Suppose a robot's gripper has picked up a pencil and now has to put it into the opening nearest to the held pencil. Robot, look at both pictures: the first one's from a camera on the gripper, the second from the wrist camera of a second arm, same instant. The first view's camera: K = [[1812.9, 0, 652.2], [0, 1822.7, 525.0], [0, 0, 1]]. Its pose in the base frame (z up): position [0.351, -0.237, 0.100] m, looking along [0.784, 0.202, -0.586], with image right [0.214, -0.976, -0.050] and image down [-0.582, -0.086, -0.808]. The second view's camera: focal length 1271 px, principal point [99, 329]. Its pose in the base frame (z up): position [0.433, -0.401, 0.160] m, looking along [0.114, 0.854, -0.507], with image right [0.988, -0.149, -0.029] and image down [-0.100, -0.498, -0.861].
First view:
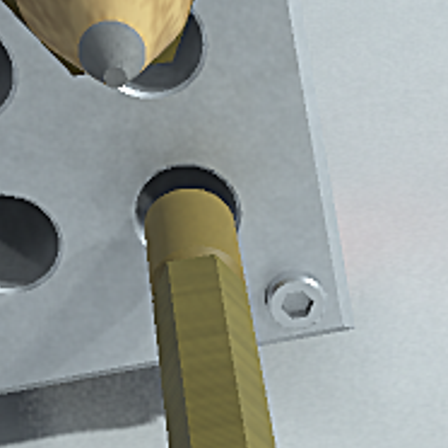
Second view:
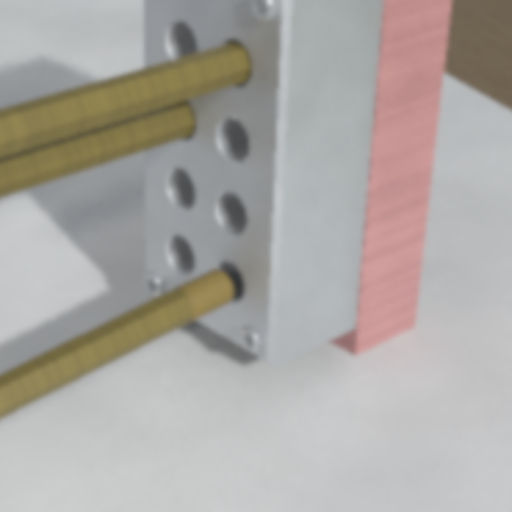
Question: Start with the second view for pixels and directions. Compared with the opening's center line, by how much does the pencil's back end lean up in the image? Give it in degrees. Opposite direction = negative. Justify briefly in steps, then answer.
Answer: Leading end at [224, 284]
50 mm back along its center line: [40, 376]
If it were straight, that would be at [41, 359]
The difference has a component of 15.2 px down in the image
At about 4.86 px/mm, that's 15.2 / 4.86 = 3.1 mm
Its back end leans asin(3.1 / 50) = 4° that way, so its leading end points up in the image
Answer: -4
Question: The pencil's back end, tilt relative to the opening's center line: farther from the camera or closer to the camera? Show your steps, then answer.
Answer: If it were straight, the pencil would be seen about 54° from end-on
It's seen about 58° from end-on
Its back end leans 58 - 54 = 4° farther from the camera, so its leading end points closer to the camera
Answer: farther
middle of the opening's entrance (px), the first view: [186, 213]
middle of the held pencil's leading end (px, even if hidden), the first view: [188, 222]
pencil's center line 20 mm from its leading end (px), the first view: [206, 339]
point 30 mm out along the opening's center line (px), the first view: [214, 365]
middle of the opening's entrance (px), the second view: [229, 281]
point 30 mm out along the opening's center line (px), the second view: [124, 324]
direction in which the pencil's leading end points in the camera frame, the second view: [0.80, -0.40, 0.45]
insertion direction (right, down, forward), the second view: [0.80, -0.33, 0.51]
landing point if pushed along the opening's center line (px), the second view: [229, 282]
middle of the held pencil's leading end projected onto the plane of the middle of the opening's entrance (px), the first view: [187, 215]
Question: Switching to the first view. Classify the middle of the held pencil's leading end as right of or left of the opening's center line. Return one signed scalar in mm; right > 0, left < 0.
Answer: 0.0
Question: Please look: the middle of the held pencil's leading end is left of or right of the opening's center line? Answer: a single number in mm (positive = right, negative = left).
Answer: 0.0
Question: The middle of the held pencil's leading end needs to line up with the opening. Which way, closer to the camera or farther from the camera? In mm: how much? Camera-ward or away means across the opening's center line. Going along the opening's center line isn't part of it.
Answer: 0.2 mm closer
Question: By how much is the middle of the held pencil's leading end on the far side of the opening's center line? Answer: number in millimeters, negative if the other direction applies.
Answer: +0.2
